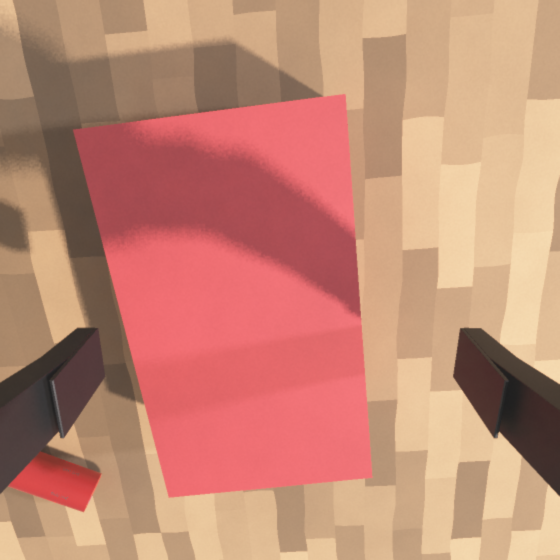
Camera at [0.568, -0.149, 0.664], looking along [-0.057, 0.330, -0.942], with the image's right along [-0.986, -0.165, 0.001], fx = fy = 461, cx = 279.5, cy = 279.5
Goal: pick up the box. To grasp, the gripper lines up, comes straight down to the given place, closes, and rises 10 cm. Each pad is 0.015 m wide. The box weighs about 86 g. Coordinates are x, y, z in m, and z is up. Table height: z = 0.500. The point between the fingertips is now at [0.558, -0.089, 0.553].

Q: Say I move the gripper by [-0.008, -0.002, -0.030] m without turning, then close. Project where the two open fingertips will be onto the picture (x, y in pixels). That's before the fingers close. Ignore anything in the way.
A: [159, 308] and [449, 308]

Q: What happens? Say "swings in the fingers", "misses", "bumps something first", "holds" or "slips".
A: bumps something first

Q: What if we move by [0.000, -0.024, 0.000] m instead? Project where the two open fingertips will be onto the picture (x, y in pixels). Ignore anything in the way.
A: [105, 268] and [483, 269]

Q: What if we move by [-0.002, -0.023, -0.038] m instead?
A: [151, 238] and [439, 239]
